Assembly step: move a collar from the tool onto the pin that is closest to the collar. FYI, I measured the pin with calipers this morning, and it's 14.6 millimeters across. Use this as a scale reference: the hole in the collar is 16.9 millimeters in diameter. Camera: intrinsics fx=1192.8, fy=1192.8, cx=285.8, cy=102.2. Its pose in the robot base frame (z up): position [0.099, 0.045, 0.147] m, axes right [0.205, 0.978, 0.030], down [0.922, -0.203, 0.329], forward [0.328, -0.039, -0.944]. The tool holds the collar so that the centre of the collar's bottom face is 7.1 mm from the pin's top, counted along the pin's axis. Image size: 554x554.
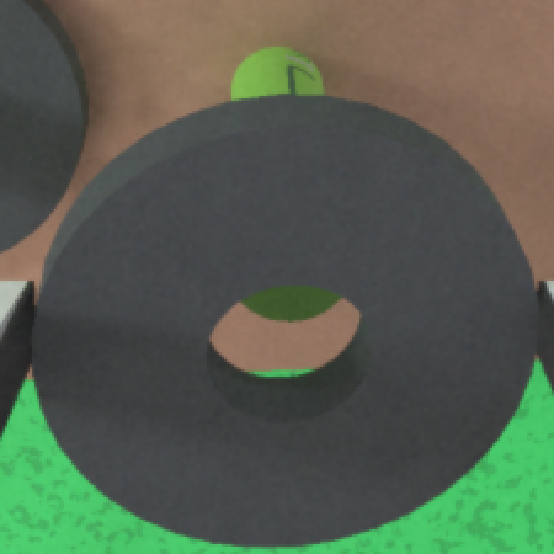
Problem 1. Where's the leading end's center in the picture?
(283, 312)

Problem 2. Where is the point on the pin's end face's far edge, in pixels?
(293, 321)

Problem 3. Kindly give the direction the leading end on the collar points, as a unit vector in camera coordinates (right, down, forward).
[-0.10, -0.41, 0.91]

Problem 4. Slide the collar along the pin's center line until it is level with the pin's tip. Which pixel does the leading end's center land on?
(281, 281)

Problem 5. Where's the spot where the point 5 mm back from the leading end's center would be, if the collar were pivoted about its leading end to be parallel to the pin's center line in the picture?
(284, 336)

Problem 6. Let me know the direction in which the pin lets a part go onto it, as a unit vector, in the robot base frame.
[0.00, 0.00, -1.00]

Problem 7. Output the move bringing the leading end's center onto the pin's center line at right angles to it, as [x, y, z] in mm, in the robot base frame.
[-1.9, 1.4, 0.0]

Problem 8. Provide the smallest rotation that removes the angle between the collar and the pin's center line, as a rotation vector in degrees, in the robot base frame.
[3, -6, 0]

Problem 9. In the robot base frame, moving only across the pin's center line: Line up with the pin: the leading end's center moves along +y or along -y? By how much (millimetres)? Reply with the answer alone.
+y, 1.4 mm

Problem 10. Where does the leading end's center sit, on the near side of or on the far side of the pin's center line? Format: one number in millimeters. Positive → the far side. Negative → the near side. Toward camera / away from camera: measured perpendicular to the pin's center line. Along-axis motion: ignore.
+2.1

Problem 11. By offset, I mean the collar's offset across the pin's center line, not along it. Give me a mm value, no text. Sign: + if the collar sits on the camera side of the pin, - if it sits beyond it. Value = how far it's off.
-2.1

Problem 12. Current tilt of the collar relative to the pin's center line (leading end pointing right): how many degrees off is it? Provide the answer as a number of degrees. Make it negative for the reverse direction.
-3.5

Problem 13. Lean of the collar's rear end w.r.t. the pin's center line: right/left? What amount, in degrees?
Right, 3.5°

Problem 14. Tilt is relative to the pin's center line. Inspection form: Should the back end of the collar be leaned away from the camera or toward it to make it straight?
The back end should be leaned 5.5° toward the camera.

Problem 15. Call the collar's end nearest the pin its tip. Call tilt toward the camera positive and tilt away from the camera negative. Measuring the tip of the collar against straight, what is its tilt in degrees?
+5.5°
